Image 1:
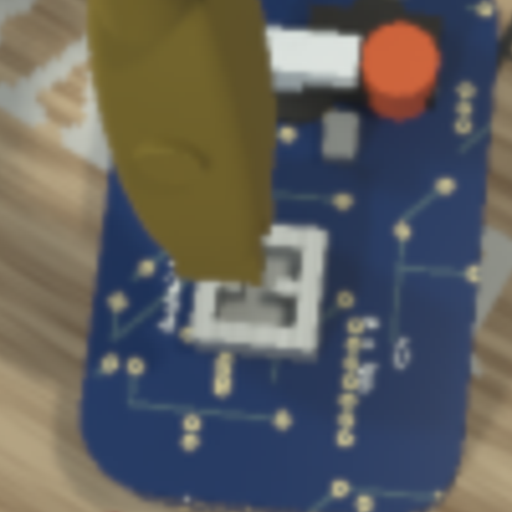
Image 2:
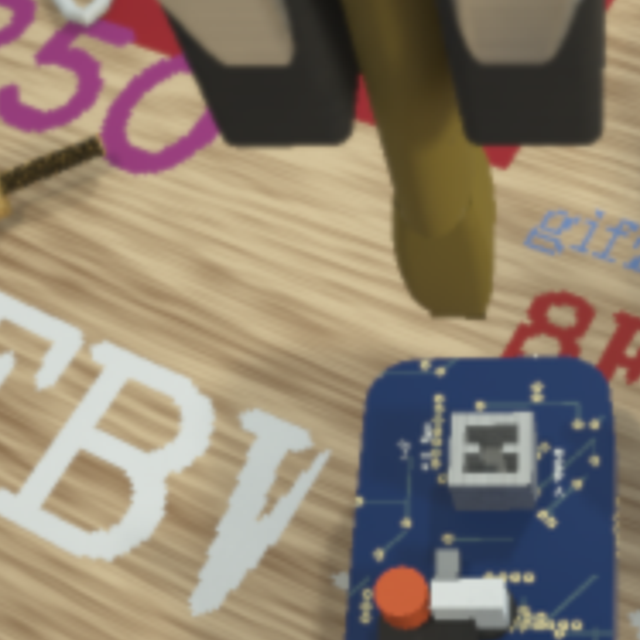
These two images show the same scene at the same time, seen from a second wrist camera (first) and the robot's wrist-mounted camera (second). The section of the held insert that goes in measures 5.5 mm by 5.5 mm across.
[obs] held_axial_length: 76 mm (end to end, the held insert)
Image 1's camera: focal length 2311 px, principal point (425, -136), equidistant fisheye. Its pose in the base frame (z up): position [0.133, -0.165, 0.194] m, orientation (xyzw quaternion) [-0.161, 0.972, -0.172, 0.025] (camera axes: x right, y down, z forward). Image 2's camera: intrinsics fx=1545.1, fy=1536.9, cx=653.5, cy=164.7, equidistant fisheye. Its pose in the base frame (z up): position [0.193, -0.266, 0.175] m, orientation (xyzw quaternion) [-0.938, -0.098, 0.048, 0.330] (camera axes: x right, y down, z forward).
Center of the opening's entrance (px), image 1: (258, 284)
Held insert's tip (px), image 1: (226, 246)
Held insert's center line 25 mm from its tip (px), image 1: (174, 34)
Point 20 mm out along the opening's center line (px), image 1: (239, 234)
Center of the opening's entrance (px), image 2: (490, 448)
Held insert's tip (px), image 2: (459, 293)
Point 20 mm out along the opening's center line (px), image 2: (468, 356)
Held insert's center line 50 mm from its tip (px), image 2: (416, 78)
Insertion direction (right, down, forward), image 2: [0.03, 0.63, 0.78]
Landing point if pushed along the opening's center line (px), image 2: (491, 430)
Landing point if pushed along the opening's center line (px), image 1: (255, 314)
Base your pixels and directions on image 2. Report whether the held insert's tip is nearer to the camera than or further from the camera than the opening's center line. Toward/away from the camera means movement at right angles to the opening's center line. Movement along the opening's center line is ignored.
Further
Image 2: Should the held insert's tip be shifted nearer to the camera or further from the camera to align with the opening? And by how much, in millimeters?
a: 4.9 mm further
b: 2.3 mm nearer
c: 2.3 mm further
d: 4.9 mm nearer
b
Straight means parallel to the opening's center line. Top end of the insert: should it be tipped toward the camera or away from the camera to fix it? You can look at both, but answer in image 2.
away
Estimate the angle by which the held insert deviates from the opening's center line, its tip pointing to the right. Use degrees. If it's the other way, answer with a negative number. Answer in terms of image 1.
2.8
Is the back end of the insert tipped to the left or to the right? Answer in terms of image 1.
left
